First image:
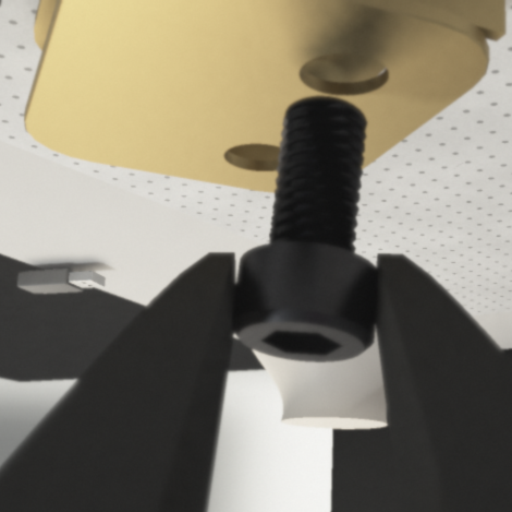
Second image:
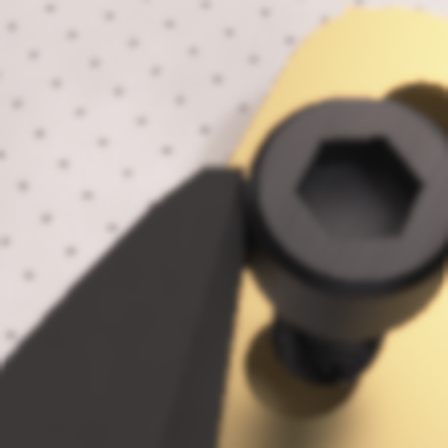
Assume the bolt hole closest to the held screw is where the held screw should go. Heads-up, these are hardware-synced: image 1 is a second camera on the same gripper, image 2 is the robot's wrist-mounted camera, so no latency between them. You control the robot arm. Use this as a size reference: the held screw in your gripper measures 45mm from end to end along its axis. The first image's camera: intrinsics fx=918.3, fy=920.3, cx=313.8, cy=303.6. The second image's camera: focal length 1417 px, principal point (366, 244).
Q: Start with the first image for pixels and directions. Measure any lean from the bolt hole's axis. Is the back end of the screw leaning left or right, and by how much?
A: Left, 4°
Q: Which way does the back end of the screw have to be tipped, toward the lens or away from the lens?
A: Away from the lens
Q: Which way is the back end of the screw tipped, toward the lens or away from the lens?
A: Toward the lens
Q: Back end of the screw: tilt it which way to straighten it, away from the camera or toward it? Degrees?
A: Away from the camera, 7°
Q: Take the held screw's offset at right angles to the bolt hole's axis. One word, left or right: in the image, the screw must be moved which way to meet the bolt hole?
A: right
